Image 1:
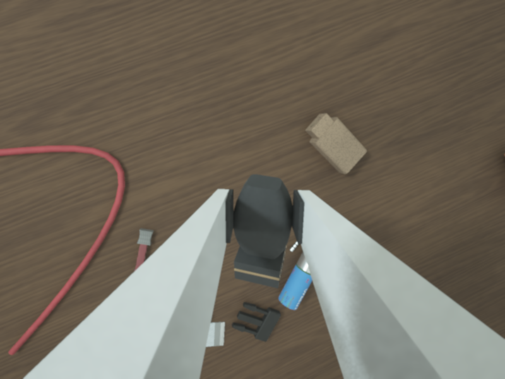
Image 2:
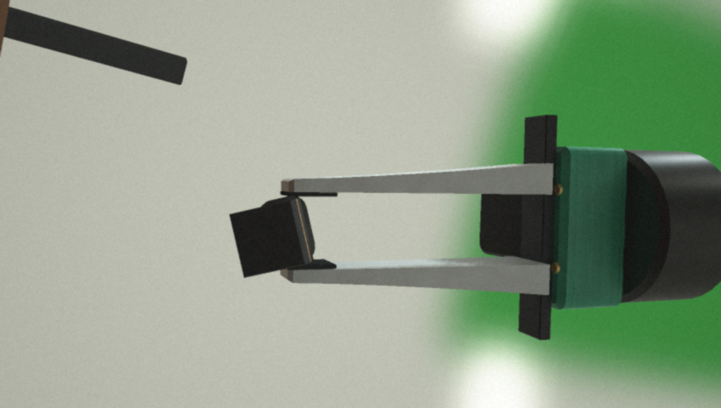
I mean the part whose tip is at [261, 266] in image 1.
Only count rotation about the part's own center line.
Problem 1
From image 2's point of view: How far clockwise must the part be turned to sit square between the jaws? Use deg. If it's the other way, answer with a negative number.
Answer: +14
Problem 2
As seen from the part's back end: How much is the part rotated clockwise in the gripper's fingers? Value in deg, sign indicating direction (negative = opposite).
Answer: +14
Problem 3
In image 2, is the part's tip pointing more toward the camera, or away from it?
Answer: toward
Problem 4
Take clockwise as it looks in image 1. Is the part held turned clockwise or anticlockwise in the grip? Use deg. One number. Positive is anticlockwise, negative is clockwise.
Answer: -14
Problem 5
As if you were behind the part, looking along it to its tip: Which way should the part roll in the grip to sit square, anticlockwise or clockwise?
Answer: anticlockwise
